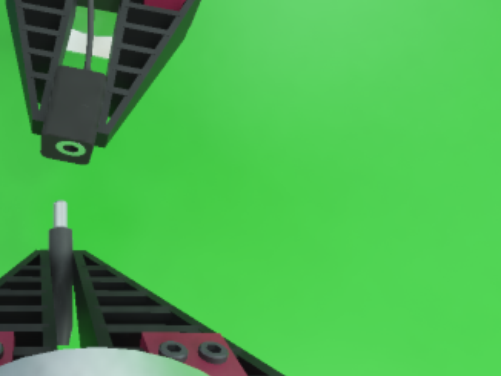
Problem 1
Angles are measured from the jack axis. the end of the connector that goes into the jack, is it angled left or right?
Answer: left
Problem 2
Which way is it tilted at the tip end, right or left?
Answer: left
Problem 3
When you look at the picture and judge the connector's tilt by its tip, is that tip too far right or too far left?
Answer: The tip is too far left.
